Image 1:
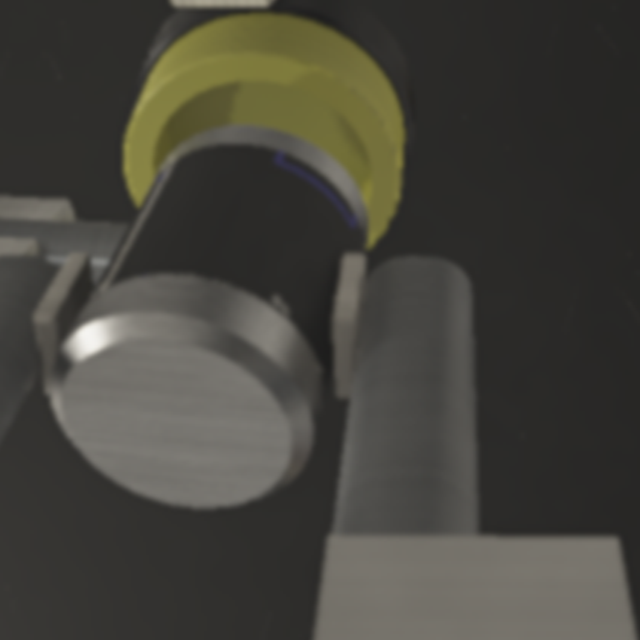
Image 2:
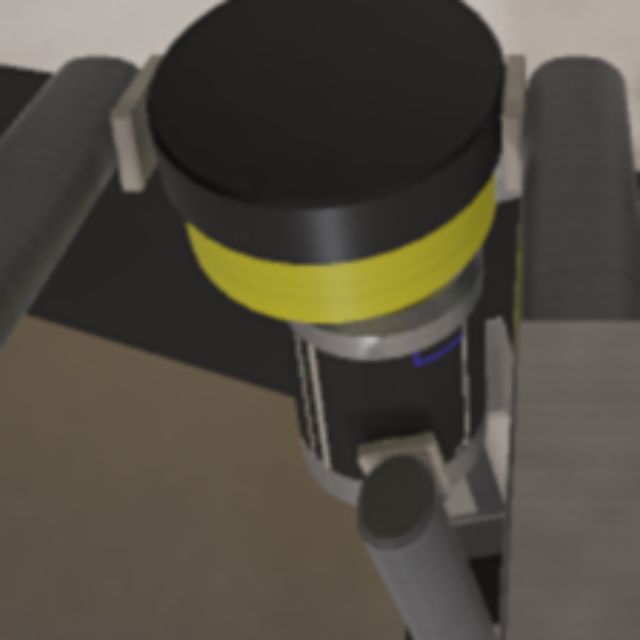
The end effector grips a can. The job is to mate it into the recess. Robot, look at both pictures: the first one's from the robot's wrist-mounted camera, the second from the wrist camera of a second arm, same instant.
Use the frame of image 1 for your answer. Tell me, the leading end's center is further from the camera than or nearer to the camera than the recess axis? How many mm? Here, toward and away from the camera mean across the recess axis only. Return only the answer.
nearer, 4.2 mm
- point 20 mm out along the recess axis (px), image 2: (357, 287)
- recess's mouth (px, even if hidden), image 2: (346, 197)
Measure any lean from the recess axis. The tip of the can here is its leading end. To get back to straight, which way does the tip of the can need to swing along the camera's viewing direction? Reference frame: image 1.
Away from the camera
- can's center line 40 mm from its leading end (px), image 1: (182, 410)
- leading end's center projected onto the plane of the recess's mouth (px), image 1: (276, 156)
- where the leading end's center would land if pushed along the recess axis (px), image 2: (372, 183)
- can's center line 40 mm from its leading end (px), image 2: (395, 423)
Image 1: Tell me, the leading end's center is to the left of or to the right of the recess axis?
right
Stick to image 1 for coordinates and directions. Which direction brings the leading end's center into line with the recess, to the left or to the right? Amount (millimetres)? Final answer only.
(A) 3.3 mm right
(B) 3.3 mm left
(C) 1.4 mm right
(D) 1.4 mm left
D
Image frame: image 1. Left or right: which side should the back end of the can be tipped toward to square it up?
Right
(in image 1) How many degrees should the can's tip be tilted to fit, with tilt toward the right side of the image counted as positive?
-6°
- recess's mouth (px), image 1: (262, 176)
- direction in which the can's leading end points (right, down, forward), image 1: [0.13, -0.58, 0.80]
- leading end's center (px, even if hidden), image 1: (264, 210)
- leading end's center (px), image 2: (379, 248)
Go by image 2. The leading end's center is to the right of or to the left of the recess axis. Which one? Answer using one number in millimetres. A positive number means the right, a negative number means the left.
3.9
